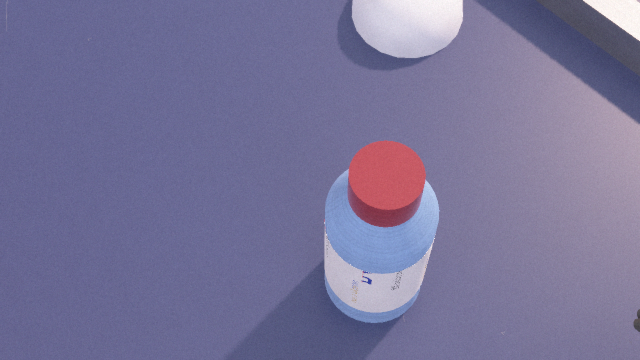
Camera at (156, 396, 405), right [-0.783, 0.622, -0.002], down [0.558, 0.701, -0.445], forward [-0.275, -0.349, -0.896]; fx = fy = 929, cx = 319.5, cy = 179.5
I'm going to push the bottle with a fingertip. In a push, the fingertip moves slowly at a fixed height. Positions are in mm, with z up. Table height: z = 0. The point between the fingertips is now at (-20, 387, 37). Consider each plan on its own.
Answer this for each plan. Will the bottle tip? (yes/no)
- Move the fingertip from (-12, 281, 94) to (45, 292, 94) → yes
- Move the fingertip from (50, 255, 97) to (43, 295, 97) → yes
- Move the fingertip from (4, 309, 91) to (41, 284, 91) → yes
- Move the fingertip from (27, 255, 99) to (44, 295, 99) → yes
